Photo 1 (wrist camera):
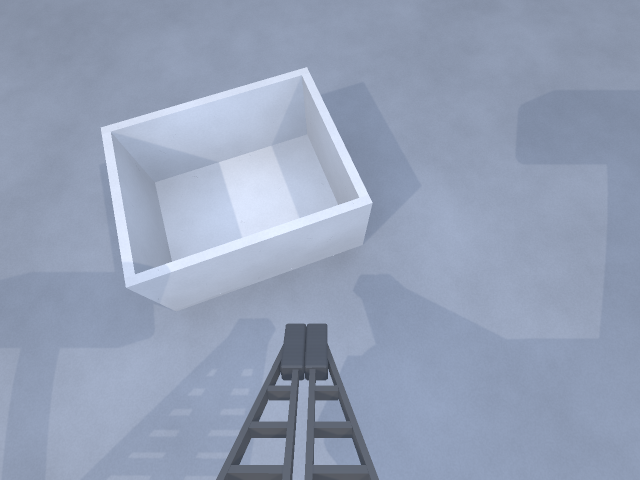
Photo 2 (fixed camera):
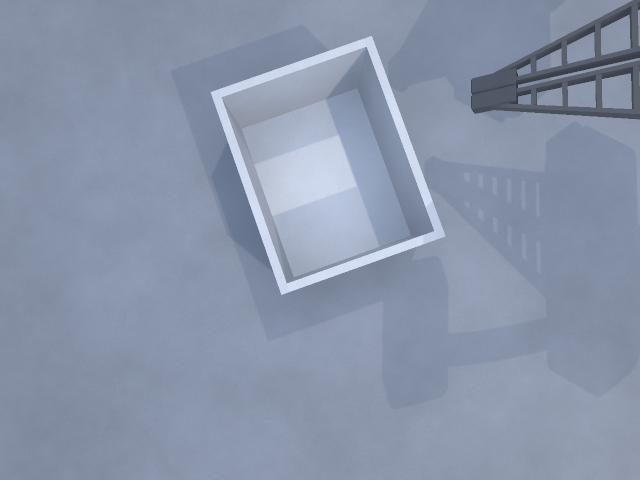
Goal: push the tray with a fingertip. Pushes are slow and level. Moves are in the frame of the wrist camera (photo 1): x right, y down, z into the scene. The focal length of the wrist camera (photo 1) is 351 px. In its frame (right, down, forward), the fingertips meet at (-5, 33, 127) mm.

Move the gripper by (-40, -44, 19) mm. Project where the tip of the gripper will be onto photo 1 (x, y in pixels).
(212, 212)

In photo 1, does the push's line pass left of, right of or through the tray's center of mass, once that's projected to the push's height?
Left of it

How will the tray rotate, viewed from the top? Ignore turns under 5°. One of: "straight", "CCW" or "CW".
CW
